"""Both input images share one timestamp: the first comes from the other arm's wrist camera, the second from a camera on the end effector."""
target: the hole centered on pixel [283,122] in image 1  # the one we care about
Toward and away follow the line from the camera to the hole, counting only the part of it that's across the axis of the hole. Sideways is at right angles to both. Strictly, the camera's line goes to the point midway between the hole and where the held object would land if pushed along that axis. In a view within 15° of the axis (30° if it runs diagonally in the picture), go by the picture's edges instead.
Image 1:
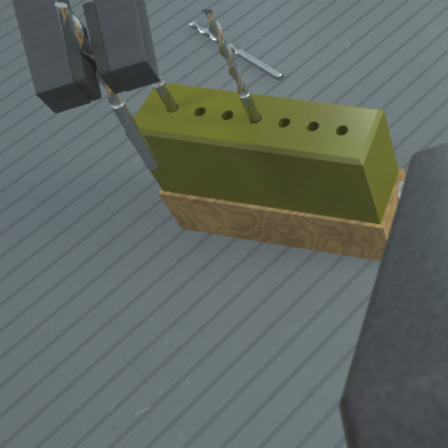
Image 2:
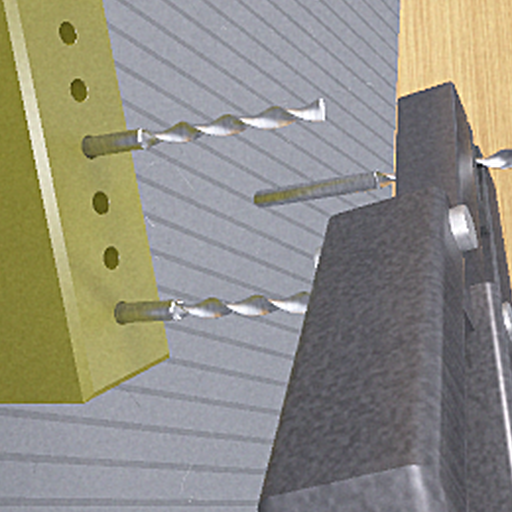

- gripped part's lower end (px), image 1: (153, 165)
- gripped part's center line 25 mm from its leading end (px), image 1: (114, 99)
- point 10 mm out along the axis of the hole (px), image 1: (273, 98)
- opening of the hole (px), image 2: (79, 90)
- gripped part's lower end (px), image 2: (257, 199)
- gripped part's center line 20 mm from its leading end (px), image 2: (359, 182)
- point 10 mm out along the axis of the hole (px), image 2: (132, 80)
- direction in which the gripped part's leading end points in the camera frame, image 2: [-0.89, 0.15, 0.43]
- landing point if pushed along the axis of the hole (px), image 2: (210, 205)
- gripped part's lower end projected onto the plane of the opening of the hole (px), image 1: (167, 188)
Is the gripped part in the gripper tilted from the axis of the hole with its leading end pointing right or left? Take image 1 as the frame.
left
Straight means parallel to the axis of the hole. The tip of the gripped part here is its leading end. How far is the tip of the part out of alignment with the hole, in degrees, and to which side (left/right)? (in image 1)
2.2 degrees, left
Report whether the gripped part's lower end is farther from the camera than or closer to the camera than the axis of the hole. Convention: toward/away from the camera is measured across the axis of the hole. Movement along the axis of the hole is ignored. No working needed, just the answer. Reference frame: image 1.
closer
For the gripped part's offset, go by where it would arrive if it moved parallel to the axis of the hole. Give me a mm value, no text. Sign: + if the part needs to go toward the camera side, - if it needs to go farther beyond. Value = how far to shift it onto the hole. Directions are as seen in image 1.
-3.6
